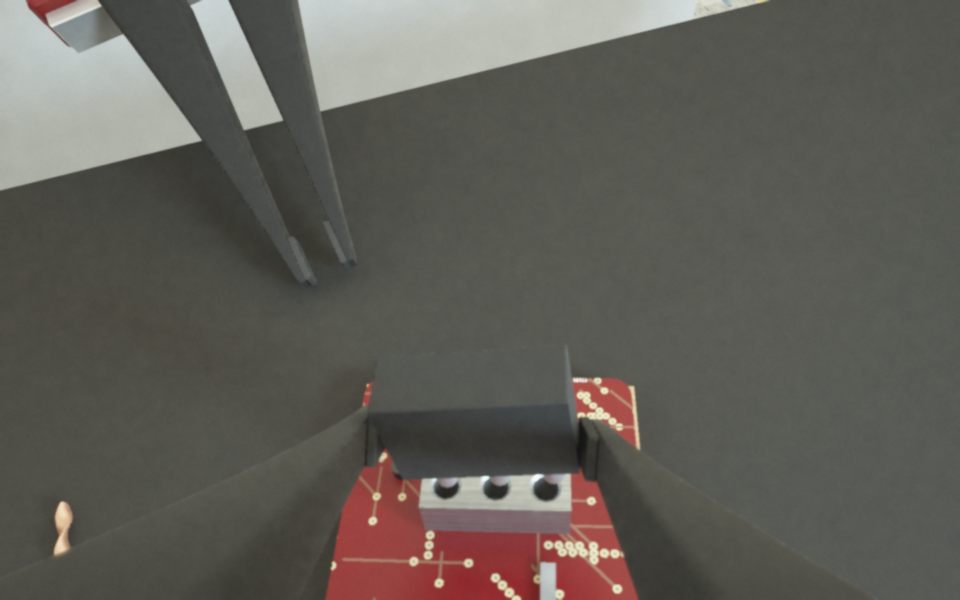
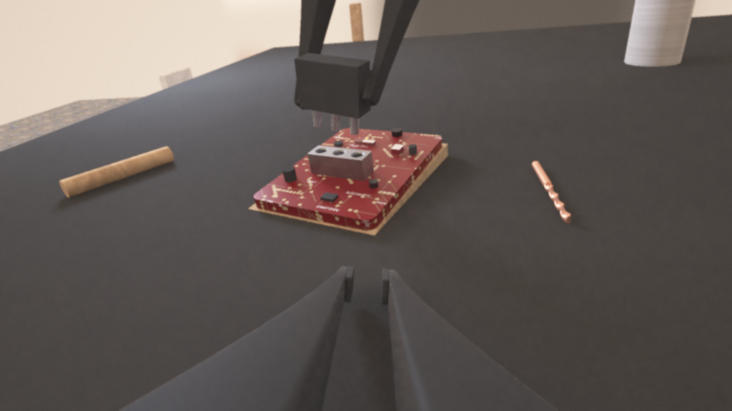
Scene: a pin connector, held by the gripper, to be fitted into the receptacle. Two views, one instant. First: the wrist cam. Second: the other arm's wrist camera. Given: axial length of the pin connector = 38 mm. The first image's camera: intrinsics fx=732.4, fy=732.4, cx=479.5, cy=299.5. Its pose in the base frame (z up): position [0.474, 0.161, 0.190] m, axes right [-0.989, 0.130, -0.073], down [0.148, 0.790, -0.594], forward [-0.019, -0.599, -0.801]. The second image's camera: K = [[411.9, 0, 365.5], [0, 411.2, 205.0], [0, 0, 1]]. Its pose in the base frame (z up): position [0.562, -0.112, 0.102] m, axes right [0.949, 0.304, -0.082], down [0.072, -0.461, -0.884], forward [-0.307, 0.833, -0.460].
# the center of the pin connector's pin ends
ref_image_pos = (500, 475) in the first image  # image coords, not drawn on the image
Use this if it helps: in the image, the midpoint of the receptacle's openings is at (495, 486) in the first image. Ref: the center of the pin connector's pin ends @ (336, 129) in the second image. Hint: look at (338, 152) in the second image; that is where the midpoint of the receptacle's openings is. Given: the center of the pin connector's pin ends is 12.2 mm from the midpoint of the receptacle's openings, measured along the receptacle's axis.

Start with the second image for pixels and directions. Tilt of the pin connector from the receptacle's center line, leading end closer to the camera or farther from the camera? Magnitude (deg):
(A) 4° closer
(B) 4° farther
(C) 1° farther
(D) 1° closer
B
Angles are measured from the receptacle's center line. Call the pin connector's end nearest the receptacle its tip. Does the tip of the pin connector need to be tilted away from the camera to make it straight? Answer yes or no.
no
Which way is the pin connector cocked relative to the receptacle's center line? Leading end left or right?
left
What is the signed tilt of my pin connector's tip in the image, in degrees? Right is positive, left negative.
-5°
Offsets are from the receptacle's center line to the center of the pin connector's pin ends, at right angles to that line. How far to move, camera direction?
4.1 mm toward the camera.
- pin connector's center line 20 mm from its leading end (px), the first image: (484, 429)
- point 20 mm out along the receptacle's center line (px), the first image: (490, 443)
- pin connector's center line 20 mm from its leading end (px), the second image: (333, 94)
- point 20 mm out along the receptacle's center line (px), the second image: (333, 118)
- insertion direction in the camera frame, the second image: [0.12, 0.85, 0.52]
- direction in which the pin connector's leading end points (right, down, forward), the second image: [0.02, 0.82, 0.57]
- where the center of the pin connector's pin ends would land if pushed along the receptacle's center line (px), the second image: (339, 149)
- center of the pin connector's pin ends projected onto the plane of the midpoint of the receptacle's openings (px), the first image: (502, 500)
